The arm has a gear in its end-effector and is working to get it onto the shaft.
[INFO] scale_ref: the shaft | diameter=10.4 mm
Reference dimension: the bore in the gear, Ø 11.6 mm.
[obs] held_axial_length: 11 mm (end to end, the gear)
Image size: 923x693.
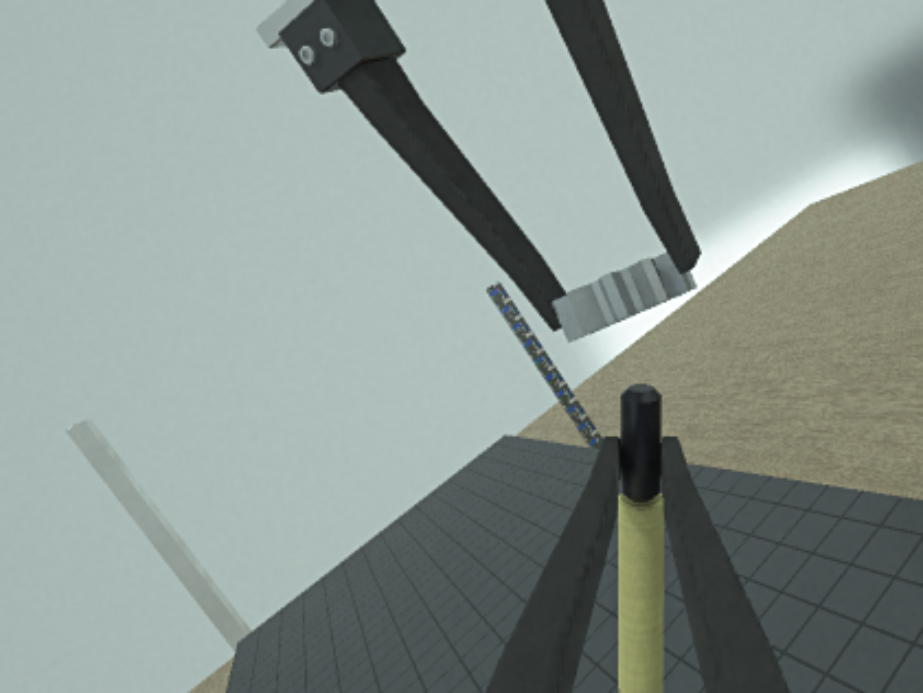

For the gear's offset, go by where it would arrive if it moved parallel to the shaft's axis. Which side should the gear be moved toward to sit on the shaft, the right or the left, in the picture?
right
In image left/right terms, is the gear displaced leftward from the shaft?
Yes
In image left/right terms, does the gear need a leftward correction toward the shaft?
No
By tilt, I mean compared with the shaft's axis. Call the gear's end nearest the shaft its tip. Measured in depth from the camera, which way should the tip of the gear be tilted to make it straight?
Away from the camera
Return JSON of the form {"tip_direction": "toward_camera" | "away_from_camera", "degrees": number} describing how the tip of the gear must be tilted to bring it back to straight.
{"tip_direction": "away_from_camera", "degrees": 13}
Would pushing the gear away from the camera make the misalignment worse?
Yes
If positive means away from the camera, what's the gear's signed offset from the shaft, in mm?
+12.5 mm
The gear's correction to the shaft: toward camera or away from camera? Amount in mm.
Toward camera, 12.5 mm.
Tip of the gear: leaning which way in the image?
Right
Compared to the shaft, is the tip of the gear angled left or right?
Right.
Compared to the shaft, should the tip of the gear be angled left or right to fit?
Left.
